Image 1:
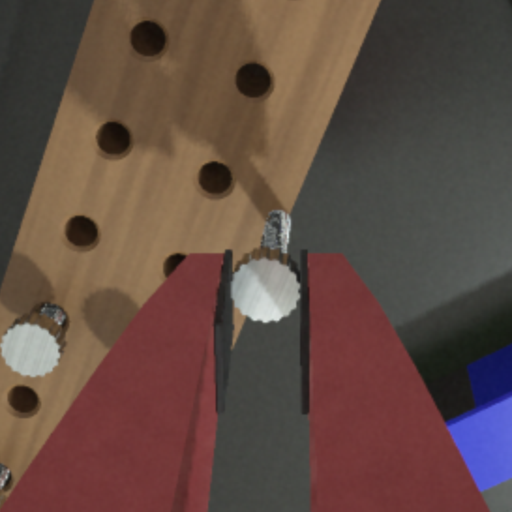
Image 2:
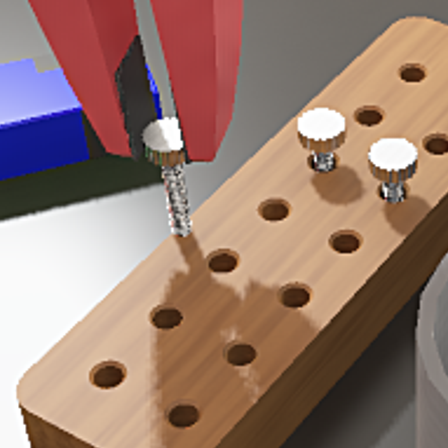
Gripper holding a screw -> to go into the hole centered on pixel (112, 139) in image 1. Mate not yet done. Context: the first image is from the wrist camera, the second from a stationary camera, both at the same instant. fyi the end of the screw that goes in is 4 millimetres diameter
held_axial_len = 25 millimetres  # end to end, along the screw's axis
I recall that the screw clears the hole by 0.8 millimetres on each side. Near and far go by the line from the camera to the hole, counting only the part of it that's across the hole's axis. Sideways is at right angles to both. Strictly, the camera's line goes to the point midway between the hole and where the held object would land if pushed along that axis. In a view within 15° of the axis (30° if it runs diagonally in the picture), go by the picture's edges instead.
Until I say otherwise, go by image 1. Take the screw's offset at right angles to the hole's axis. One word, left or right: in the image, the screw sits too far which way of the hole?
right

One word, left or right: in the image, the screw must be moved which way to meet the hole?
left

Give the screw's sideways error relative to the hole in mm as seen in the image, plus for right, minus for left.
+29.2 mm

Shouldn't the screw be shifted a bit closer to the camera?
Yes
